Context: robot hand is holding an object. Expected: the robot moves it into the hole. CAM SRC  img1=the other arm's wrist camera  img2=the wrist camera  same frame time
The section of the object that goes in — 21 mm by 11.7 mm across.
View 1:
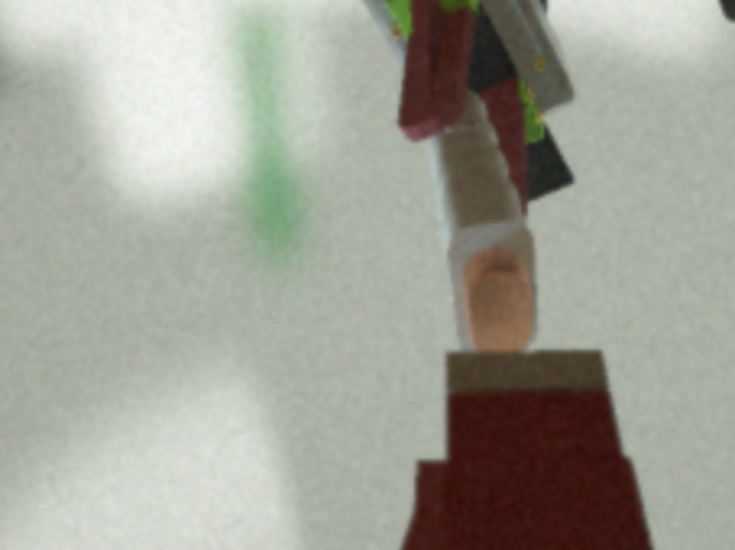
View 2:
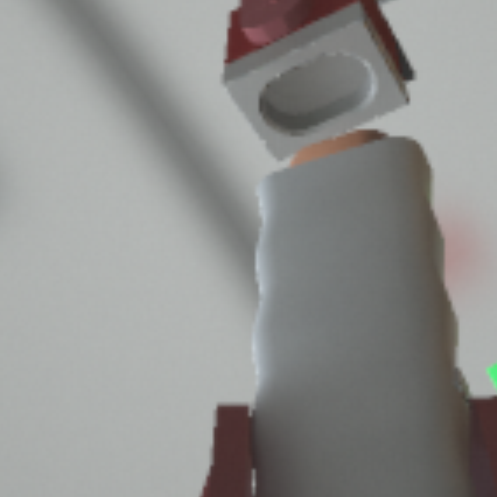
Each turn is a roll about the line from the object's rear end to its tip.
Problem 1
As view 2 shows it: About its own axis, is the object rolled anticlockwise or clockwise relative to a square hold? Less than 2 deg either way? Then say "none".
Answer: Anticlockwise

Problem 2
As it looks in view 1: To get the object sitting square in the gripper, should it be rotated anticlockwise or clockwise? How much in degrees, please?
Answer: Anticlockwise, 22.9 deg

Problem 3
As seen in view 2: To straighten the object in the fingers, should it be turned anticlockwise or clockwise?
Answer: Clockwise

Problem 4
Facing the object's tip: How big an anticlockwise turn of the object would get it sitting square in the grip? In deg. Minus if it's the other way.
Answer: 22.9
